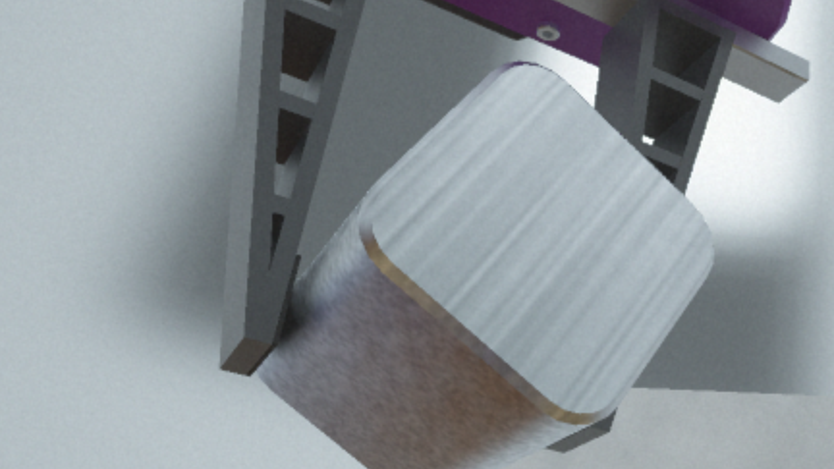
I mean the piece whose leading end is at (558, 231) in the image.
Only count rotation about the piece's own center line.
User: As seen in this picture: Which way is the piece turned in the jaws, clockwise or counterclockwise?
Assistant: clockwise
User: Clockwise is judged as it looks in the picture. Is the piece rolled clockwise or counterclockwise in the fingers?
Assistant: clockwise
